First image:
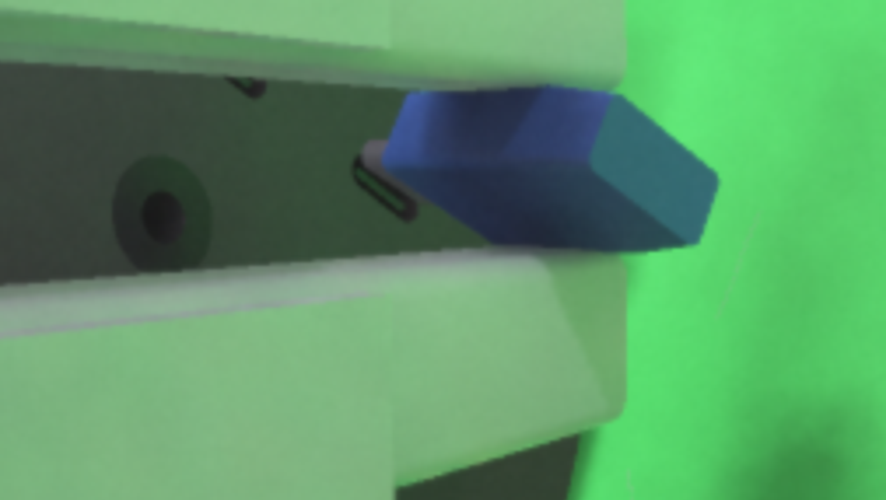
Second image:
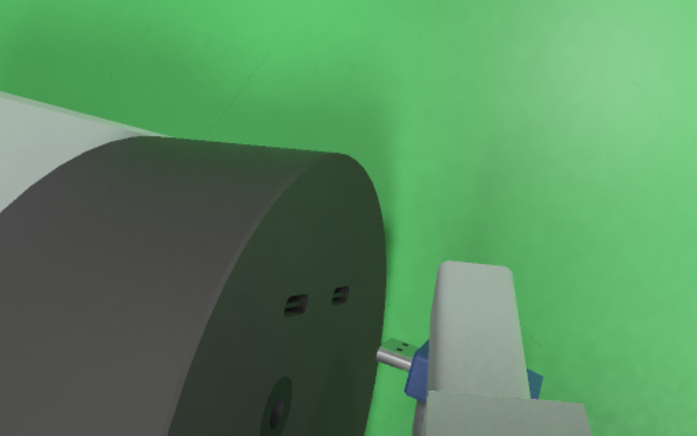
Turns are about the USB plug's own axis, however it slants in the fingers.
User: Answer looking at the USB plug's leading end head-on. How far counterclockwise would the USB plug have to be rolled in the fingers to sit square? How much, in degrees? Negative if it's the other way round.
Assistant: -28.1
